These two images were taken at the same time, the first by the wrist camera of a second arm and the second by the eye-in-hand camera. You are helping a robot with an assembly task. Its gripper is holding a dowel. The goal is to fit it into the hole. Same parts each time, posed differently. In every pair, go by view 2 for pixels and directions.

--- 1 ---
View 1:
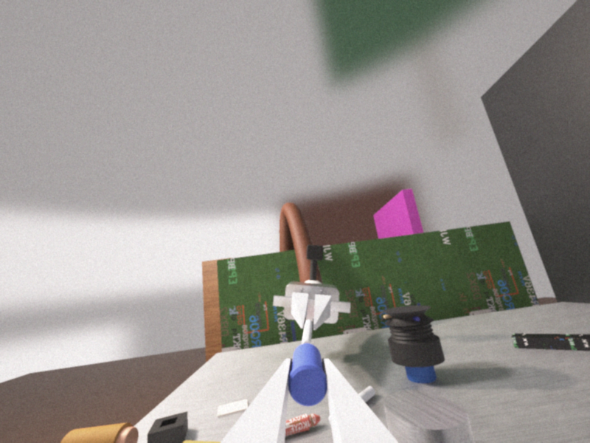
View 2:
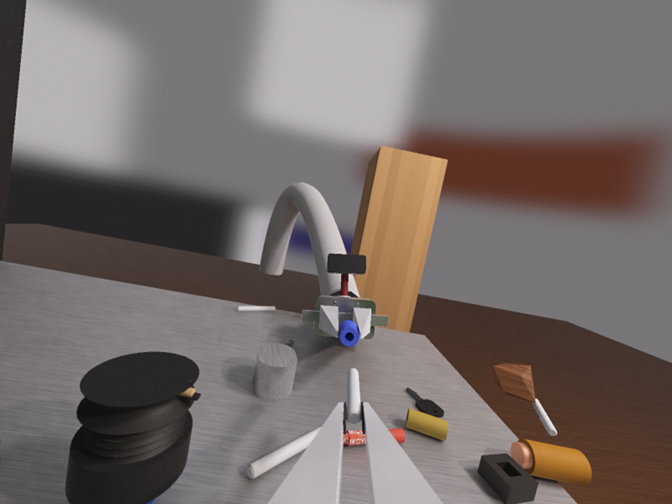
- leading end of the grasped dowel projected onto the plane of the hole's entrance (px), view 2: [348, 352]

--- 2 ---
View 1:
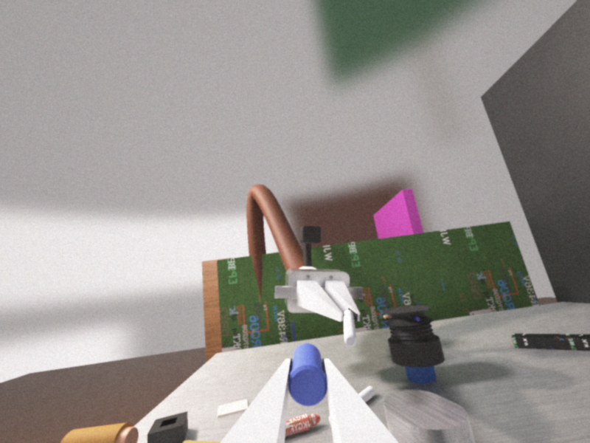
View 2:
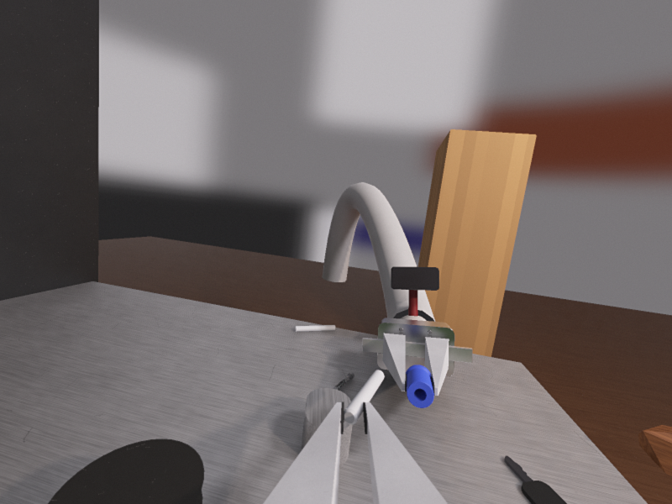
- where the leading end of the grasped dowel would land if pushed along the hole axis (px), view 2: [379, 374]
